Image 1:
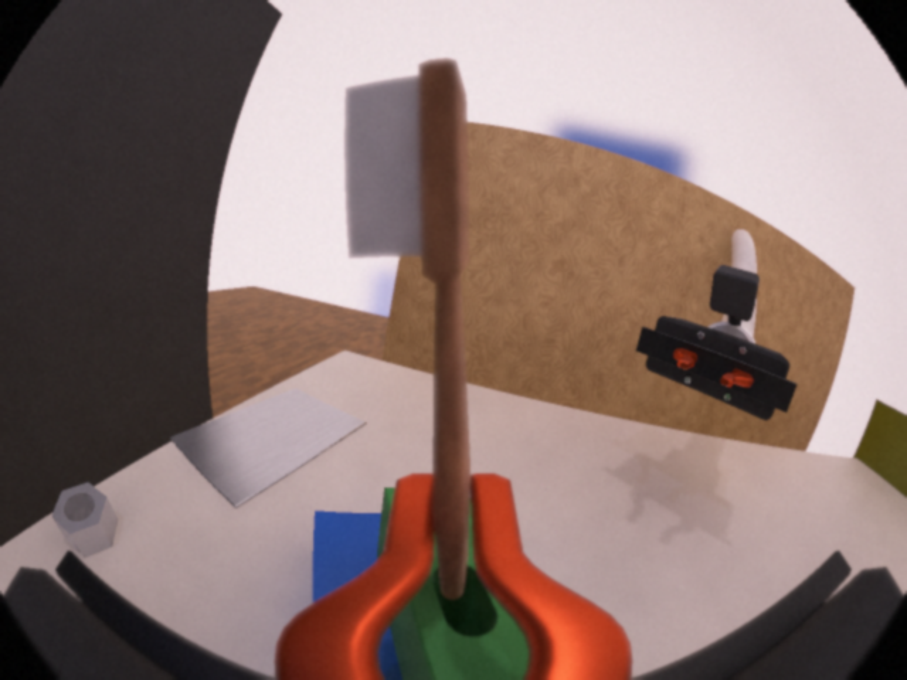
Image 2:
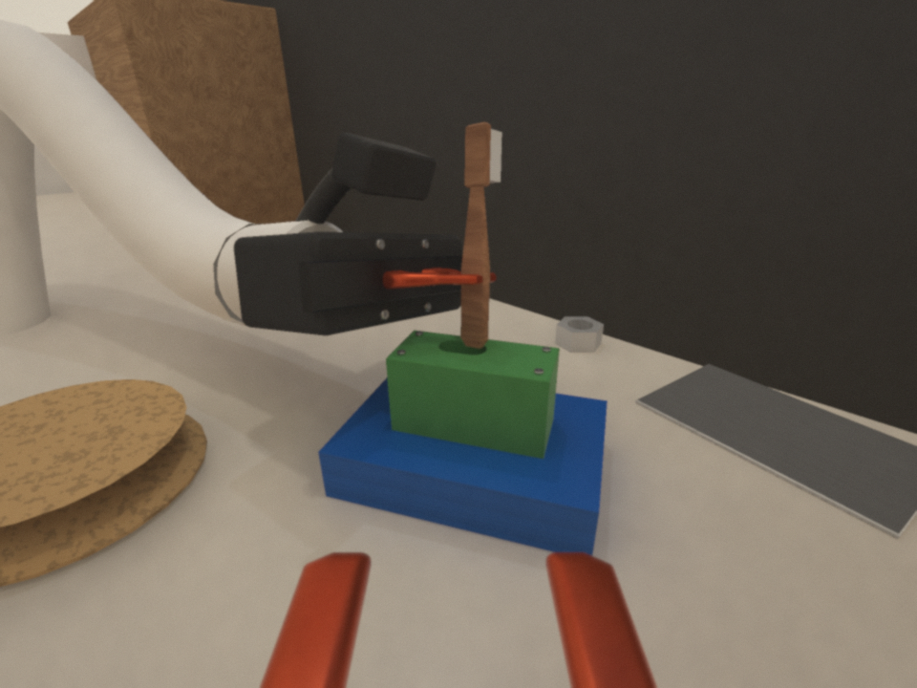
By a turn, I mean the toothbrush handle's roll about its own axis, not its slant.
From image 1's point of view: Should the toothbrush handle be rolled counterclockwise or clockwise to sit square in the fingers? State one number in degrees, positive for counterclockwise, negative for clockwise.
8
